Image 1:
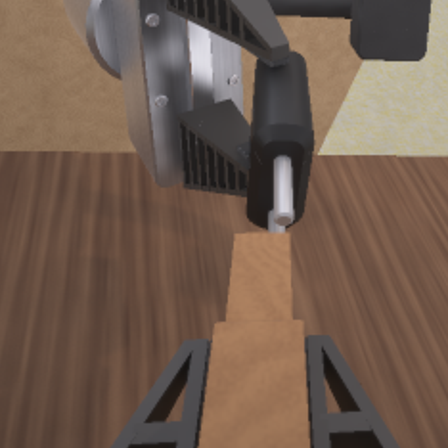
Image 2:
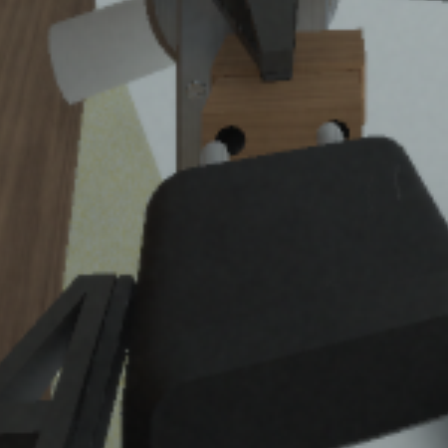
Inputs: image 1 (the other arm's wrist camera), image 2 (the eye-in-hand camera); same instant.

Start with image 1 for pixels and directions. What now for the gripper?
Tilt the grasped charger's rear end 10° away from the camera, pivoting on its tip. Turn it 2° clockwise, as seen from its rear end. Move the grasped charger 4.2 mm left and 1.1 mm towards the camera. Then slide it straight in.

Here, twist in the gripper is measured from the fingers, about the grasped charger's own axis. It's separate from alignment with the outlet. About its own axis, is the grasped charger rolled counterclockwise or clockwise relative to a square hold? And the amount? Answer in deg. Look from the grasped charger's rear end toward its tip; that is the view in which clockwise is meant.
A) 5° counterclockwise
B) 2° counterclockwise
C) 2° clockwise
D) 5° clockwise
A
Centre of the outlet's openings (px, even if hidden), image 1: (259, 291)
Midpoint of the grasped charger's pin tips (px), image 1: (280, 249)
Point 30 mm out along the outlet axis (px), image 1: (263, 192)
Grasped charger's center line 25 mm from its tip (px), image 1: (278, 166)
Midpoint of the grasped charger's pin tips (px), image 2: (272, 143)
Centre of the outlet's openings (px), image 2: (282, 137)
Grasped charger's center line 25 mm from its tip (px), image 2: (288, 223)
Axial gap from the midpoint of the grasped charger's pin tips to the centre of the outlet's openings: 11.8 mm
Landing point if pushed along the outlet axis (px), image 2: (277, 115)
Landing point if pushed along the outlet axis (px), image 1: (280, 294)
